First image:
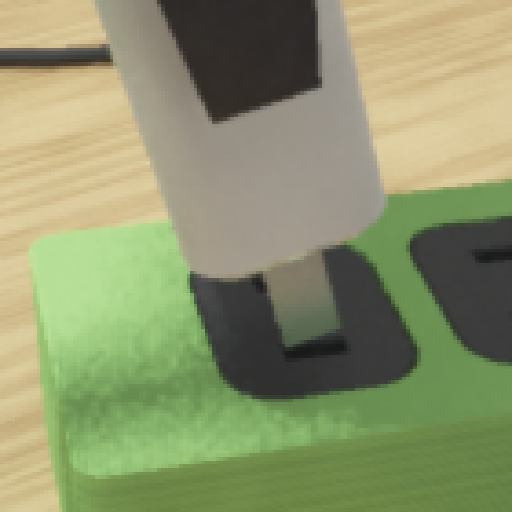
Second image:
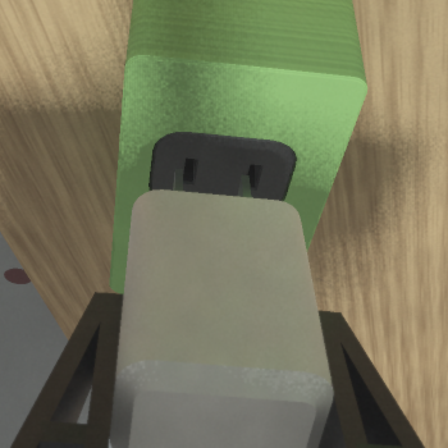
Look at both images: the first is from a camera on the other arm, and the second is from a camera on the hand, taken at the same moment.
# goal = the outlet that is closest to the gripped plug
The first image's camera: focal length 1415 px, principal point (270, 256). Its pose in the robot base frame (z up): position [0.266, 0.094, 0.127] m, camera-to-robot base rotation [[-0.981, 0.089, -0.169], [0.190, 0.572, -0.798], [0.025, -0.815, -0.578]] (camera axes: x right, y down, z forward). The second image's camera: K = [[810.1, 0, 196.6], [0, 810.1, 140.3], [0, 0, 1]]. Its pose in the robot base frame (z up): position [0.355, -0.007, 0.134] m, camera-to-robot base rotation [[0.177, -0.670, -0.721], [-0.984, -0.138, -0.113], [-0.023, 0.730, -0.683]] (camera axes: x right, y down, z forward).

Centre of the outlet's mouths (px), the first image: (300, 314)
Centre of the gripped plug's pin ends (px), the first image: (297, 301)
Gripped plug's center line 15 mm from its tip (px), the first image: (266, 196)
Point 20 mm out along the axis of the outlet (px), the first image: (307, 164)
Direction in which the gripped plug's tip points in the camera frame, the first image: [0.22, 0.76, 0.61]
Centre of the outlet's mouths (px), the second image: (221, 174)
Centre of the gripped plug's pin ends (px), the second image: (210, 184)
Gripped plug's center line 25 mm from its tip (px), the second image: (213, 270)
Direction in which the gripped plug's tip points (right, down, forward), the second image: [-0.01, -0.53, 0.85]
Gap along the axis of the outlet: 4 mm
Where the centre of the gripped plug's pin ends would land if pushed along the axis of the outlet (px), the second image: (210, 169)
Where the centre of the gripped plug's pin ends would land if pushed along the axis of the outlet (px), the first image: (295, 327)

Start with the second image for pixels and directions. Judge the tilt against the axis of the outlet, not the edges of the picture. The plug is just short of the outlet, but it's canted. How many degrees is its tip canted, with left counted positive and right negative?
+2°

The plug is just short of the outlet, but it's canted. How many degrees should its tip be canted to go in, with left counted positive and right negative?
-2°

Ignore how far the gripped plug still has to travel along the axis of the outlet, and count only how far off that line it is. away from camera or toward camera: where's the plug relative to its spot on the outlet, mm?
toward camera, 1 mm

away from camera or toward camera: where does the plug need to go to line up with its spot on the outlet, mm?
away from camera, 1 mm

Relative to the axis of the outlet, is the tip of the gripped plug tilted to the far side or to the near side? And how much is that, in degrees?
15 deg to the far side

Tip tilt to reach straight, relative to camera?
15° toward the camera.

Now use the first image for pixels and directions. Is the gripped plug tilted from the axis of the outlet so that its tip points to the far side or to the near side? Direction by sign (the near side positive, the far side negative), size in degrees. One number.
-4

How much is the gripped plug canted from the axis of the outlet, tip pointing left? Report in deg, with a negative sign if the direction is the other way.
-14
